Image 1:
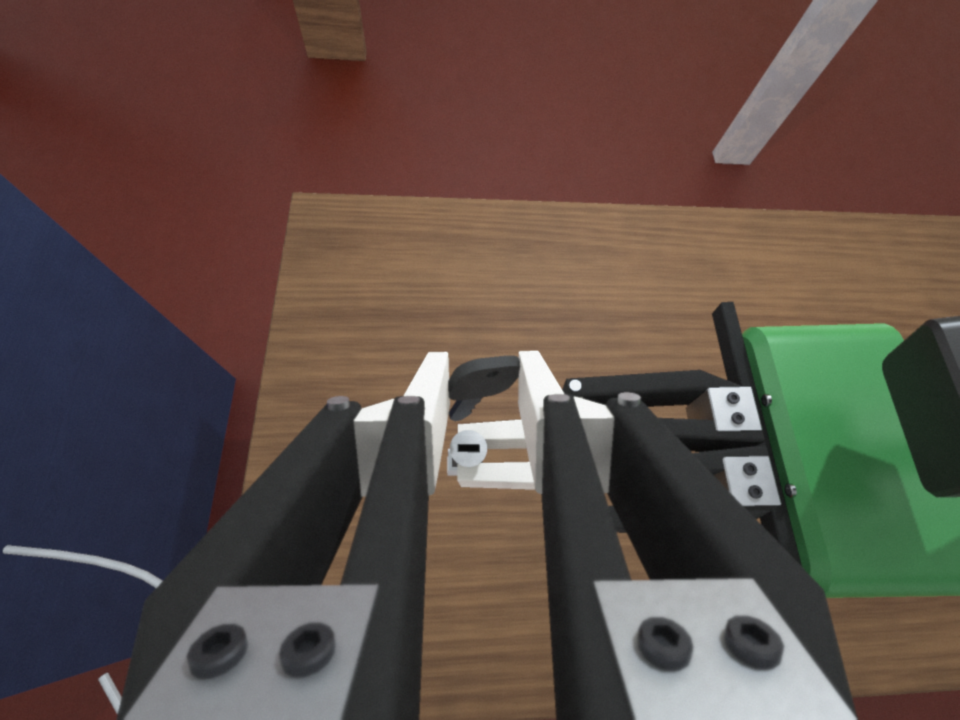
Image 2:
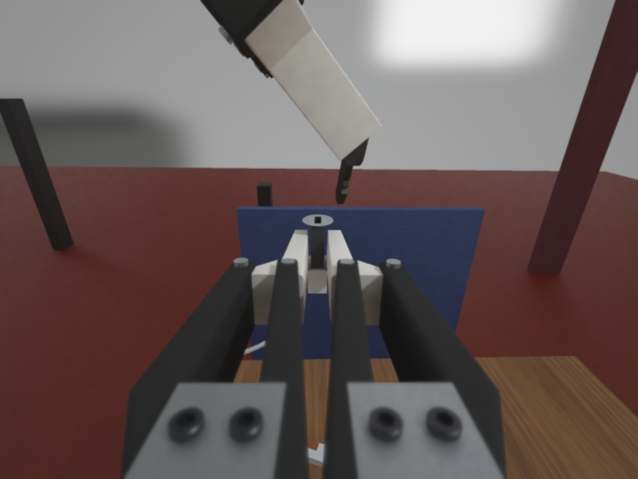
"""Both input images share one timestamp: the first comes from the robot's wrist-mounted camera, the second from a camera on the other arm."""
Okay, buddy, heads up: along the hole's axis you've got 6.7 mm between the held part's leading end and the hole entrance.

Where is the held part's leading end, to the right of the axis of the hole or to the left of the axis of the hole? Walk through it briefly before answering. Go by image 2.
Tip at [339, 202], hole at [317, 220]
Gap along the axis ≈ 6.7 mm
Pushed straight in, it lands at [339, 216]
Its miss has a component of 21.0 px to the right
Scale that way ≈ 2.2 px/mm
Offset = 21.0 / 2.2 = 9.5 mm
=> right

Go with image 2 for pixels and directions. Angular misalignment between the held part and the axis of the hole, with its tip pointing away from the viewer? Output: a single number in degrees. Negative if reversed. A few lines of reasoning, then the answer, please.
If it were straight, the held part would be seen about 71° from end-on
It's seen about 59° from end-on
Its tail end leans 71 - 59 = 12° toward the viewer, so its tip points away from the viewer
=> +12

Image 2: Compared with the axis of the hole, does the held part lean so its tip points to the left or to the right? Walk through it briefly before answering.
Tip at [339, 202]
20 mm back along its center line: [347, 161]
If it were straight, that would be at [341, 157]
The difference has a component of 6.1 px to the right
At about 2.39 px/mm, that's 6.1 / 2.39 = 2.6 mm
Its tail end leans asin(2.6 / 20) = 7° that way, so its tip points to the left
=> left

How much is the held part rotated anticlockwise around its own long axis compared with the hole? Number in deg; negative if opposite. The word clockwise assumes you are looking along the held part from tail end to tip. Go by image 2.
+15

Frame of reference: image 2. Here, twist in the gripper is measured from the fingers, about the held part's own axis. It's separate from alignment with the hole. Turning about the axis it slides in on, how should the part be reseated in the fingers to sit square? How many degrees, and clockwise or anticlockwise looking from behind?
16 degrees clockwise

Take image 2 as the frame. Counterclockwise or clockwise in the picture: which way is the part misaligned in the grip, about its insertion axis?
counterclockwise

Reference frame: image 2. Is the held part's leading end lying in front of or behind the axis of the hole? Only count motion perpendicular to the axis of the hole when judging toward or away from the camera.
behind

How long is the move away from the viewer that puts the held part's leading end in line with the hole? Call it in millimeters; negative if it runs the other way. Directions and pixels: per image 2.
-4.9
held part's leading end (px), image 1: [457, 417]
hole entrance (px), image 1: [468, 448]
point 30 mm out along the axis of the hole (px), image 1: [474, 427]
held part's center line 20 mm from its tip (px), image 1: [473, 394]
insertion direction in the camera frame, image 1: [-0.10, 0.40, 0.91]
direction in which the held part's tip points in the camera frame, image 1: [-0.32, 0.49, 0.81]
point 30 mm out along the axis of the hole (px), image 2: [318, 151]
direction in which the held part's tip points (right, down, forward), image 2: [-0.14, 0.78, 0.61]
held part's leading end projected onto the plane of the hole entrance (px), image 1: [456, 422]
